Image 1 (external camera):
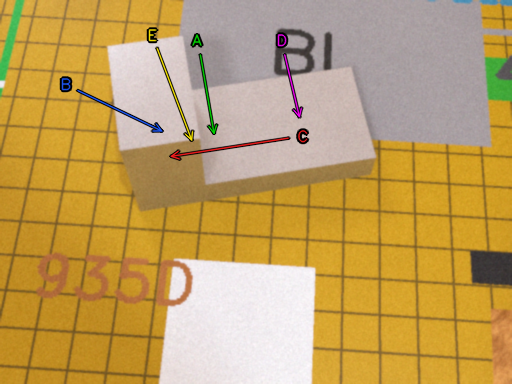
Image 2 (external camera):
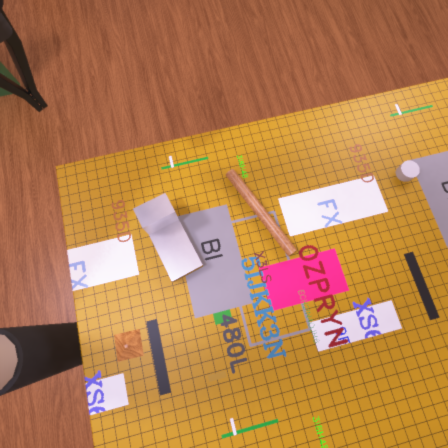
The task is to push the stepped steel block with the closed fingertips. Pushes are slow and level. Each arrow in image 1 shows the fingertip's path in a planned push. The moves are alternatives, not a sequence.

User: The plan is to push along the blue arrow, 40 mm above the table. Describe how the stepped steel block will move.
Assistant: It slides, and turns counterclockwise by about 15° (seen from above).

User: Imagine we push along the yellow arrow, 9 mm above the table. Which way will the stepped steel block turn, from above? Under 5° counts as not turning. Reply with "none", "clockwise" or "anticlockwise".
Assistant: anticlockwise

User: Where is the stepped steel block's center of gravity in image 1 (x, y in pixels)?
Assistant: [213, 130]
